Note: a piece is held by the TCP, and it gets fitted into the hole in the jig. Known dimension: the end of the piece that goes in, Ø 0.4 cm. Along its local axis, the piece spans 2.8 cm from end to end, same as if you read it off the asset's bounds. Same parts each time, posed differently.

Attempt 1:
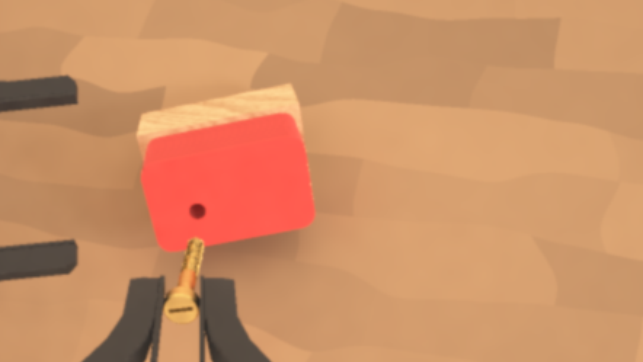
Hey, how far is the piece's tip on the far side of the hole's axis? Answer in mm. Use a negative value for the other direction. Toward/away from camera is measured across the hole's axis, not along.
3.3
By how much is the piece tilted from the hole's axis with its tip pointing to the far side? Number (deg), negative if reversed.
-3
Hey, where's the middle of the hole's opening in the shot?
(197, 211)
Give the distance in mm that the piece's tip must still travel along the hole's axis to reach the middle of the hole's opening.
12.0 mm

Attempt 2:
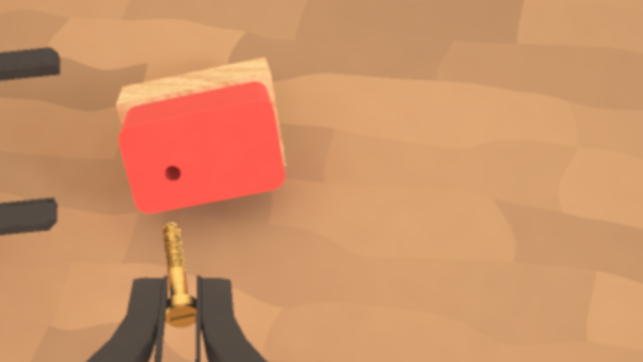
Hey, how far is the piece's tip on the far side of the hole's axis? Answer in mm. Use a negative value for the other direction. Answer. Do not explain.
4.3
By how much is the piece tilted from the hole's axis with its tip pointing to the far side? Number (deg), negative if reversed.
-16
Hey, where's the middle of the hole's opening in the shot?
(172, 173)
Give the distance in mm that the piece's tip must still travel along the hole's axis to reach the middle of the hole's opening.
25.2 mm

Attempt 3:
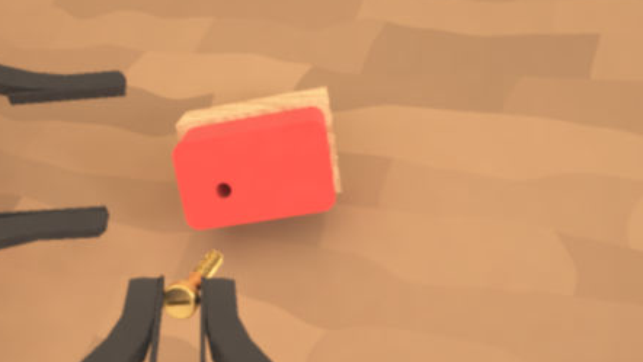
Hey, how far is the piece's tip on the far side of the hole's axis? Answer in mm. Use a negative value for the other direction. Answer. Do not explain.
8.3
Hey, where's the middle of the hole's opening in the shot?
(223, 190)
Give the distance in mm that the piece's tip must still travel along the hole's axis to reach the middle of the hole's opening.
25.7 mm

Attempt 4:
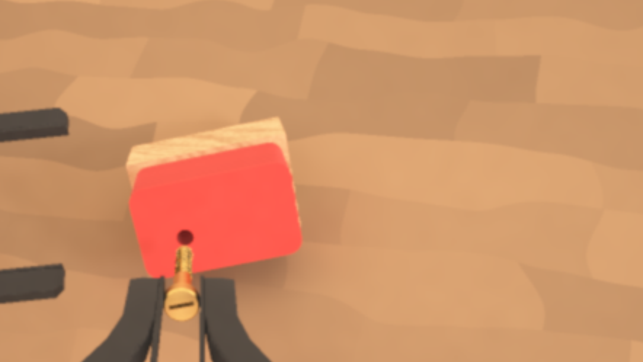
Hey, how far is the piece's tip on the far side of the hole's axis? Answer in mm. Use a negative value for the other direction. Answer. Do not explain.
0.0
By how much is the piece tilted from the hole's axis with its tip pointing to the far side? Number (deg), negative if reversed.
0
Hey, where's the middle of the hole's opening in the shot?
(185, 237)
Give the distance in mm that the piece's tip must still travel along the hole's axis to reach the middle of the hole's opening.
10.2 mm

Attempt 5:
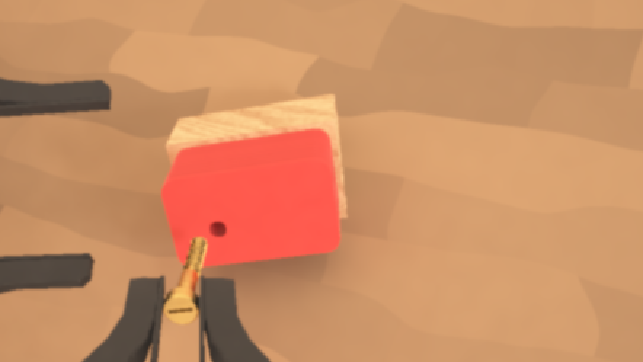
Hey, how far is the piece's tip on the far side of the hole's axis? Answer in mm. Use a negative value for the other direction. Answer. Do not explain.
1.4
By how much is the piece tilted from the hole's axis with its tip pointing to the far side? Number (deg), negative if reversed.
0
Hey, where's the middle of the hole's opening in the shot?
(218, 229)
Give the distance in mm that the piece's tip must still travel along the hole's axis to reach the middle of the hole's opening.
6.5 mm
